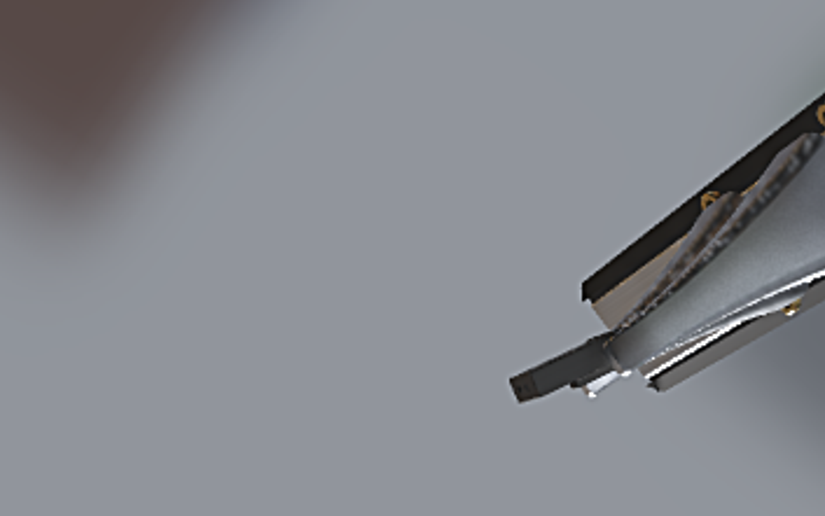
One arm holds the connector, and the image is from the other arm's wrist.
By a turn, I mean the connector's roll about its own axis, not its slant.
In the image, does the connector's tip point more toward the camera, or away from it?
Toward
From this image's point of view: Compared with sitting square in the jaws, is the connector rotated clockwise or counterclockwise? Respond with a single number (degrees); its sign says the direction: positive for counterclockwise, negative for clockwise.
-9
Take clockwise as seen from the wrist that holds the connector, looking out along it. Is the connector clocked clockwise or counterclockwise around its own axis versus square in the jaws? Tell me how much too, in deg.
9° counterclockwise
